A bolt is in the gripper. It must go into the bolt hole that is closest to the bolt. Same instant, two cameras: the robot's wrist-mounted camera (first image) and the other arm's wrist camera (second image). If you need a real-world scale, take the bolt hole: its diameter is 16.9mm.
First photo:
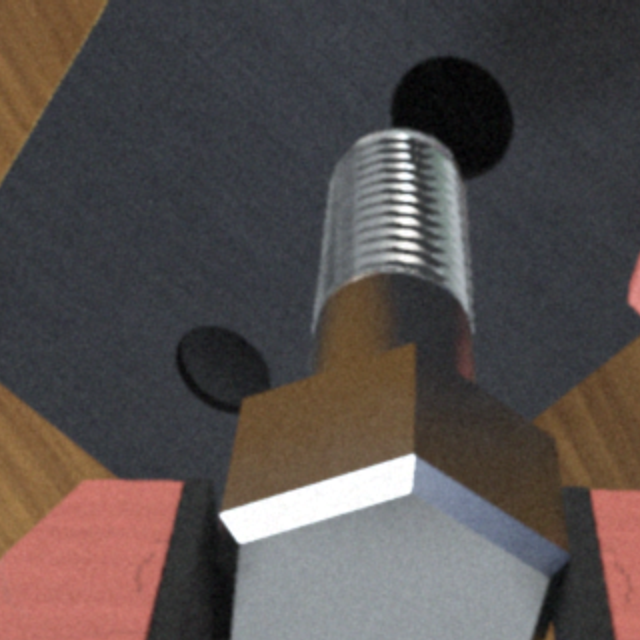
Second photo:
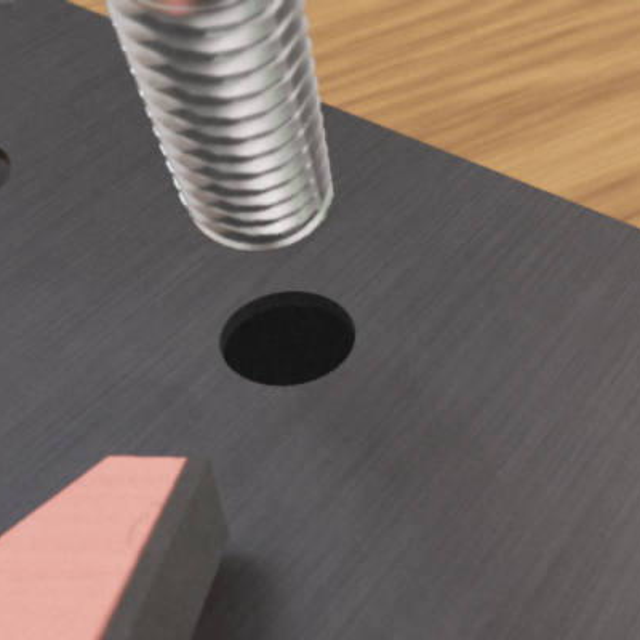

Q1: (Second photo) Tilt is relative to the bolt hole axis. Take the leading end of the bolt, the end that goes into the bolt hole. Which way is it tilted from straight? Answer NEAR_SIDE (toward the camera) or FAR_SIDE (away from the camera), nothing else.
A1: FAR_SIDE
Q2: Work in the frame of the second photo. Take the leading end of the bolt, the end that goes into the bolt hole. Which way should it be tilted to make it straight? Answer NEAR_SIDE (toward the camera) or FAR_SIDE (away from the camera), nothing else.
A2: NEAR_SIDE
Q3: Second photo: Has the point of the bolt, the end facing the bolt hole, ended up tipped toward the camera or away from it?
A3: Away from it
